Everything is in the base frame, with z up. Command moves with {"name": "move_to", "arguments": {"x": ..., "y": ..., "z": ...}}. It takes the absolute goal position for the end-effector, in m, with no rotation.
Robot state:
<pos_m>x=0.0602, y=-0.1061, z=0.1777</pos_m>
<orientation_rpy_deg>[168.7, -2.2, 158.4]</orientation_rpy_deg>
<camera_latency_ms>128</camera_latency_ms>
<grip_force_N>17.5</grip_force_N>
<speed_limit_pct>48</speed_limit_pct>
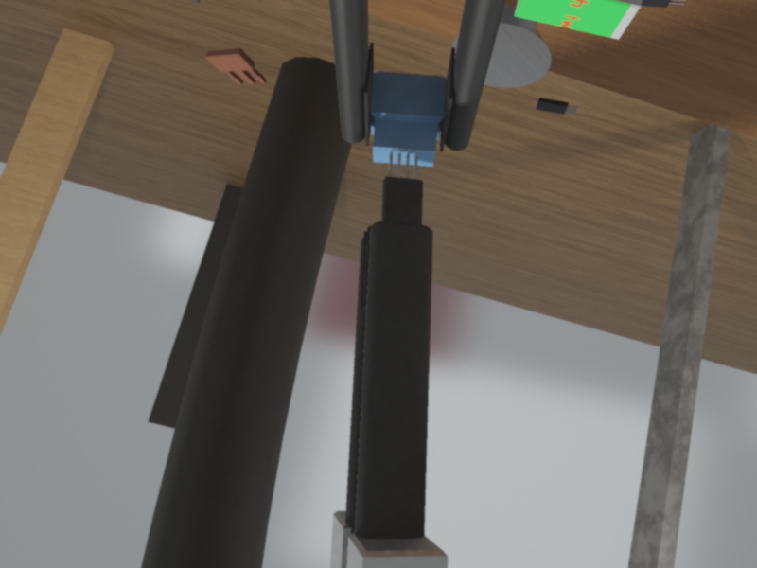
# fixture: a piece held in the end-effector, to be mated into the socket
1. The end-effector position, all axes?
x=0.0602, y=-0.1061, z=0.1777
